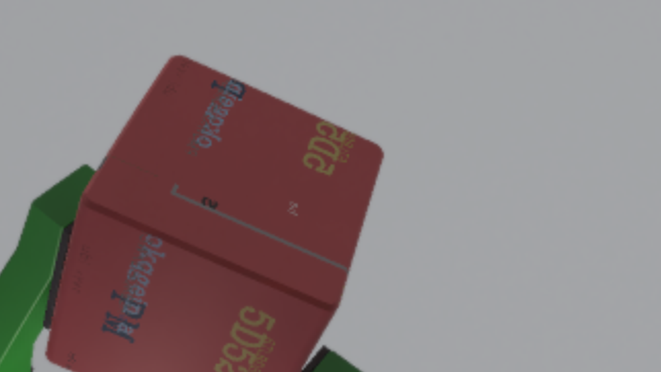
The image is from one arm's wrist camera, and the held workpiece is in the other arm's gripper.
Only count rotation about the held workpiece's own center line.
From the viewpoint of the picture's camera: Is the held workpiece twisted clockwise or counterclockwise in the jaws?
Counterclockwise

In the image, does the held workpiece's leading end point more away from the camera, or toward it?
Toward
